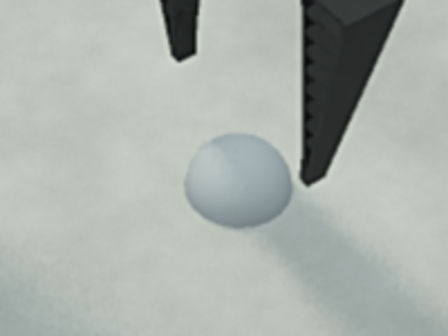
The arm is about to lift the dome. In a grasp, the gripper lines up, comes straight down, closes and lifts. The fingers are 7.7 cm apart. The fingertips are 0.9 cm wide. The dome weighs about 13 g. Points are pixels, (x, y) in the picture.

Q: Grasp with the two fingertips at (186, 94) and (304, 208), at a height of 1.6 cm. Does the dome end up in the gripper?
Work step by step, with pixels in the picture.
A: Way in: clear.
The fingers overlap it by 0.6 cm from their tips.
They meet a corner or a slope.
That's too steep for friction to hold.
Answer: No
